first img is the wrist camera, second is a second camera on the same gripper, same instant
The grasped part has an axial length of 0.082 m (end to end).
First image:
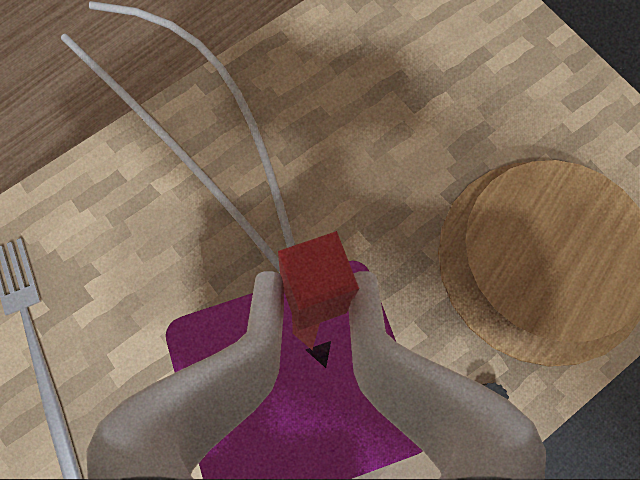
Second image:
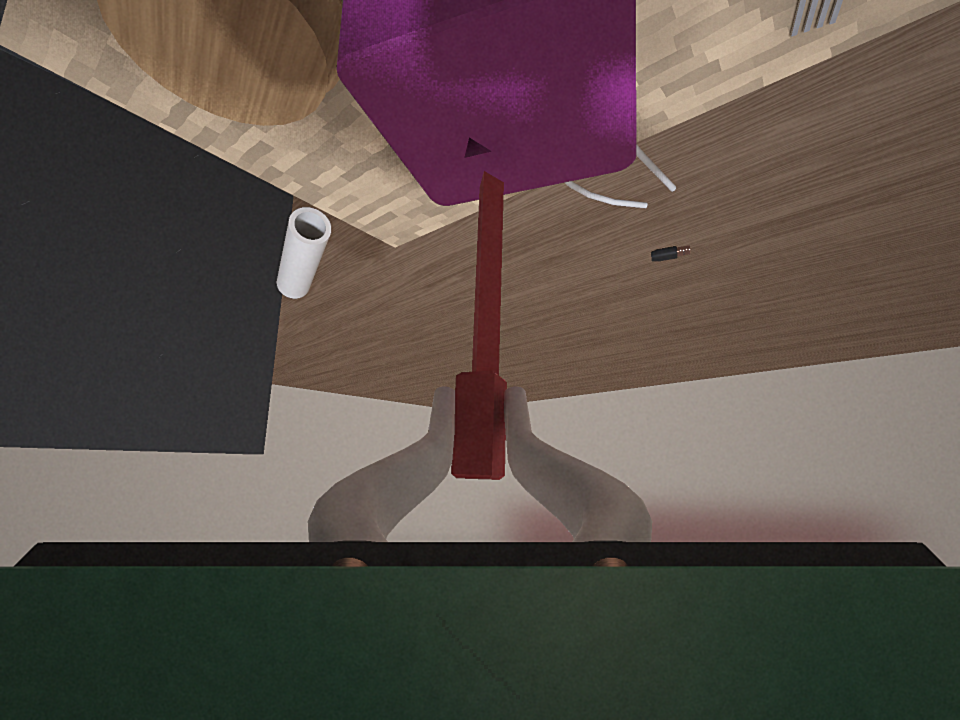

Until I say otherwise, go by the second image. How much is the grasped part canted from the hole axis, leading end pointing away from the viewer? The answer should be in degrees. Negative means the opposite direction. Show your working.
If it were straight, the grasped part would be seen about 54° from end-on
It's seen about 53° from end-on
Its tail end leans 54 - 53 = 1° toward the viewer, so its leading end points away from the viewer
Answer: 1

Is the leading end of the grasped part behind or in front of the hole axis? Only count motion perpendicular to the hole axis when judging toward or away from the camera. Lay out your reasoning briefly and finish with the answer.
Leading end at [489, 179], hole at [475, 149]
Gap along the axis ≈ 6.9 mm
Pushed straight in, it lands at [489, 158]
Its miss has a component of 9.8 px away from the viewer
Scale that way ≈ 2.44 px/mm
Offset = 9.8 / 2.44 = 4.0 mm
Answer: behind

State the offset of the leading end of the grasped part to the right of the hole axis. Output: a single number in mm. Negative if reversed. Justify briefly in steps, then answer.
Leading end at [489, 179], hole at [475, 149]
Gap along the axis ≈ 6.9 mm
Pushed straight in, it lands at [489, 158]
Its miss has a component of 13.9 px to the right
Scale that way ≈ 3.53 px/mm
Offset = 13.9 / 3.53 = 3.9 mm
Answer: 3.9

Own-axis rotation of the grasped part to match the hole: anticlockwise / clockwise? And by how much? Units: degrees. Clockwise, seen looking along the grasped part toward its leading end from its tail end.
clockwise, 1°
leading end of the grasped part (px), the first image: [307, 336]
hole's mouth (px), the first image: [320, 352]
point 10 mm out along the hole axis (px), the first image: [321, 348]
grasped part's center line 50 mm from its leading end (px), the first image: [312, 305]
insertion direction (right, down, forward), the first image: [0.00, 0.30, 0.95]
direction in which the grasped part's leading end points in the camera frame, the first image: [-0.04, 0.29, 0.96]
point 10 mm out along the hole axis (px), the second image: [475, 180]
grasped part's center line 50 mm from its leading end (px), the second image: [483, 348]
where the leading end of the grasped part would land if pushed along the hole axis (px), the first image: [307, 339]

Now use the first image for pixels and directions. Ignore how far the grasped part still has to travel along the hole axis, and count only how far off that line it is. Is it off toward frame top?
Yes

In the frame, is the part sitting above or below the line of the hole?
Above
